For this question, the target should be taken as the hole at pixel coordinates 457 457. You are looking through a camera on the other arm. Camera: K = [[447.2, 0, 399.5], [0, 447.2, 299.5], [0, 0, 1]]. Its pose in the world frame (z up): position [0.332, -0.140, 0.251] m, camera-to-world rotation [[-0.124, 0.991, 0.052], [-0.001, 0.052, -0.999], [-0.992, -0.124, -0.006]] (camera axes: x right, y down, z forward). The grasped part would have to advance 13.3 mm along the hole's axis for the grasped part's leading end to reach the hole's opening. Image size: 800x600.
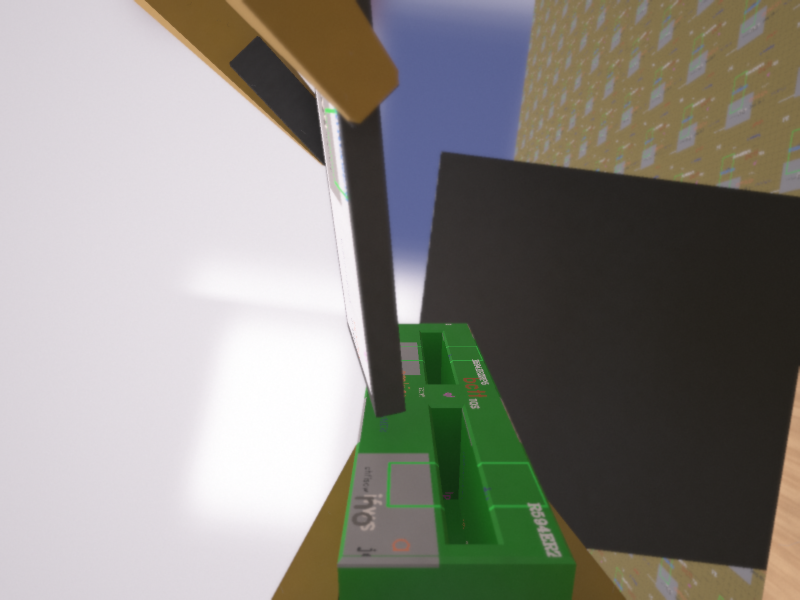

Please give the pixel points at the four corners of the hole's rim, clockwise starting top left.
(431, 405), (462, 405), (498, 540), (449, 540)
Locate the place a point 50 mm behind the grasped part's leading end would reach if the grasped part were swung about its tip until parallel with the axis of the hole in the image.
(369, 185)
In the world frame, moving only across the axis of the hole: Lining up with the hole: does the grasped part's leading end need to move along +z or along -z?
-z
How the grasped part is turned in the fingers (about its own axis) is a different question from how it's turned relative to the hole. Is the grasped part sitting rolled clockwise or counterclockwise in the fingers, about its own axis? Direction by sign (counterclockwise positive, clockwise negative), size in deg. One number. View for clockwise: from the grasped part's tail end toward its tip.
-1
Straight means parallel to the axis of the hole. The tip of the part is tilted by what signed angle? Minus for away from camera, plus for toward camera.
-9°
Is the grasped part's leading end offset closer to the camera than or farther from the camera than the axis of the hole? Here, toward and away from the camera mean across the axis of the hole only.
Farther
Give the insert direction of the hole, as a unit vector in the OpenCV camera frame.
[0.00, 0.96, 0.27]
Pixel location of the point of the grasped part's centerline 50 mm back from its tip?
(351, 189)
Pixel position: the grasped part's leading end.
(372, 364)
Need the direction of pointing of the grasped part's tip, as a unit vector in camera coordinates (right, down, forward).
[0.07, 0.91, 0.41]
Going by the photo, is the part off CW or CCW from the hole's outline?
It's off 14° CCW.
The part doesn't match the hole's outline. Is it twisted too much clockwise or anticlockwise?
anticlockwise
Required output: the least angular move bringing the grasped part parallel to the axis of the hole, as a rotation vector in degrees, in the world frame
[0, -4, 9]
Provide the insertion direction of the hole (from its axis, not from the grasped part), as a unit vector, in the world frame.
[0.97, -0.22, -0.12]
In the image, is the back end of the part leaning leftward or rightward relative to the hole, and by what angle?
Leftward, 4°
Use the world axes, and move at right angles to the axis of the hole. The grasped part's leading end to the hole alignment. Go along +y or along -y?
+y
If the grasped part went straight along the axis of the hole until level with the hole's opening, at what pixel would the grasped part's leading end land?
(373, 406)
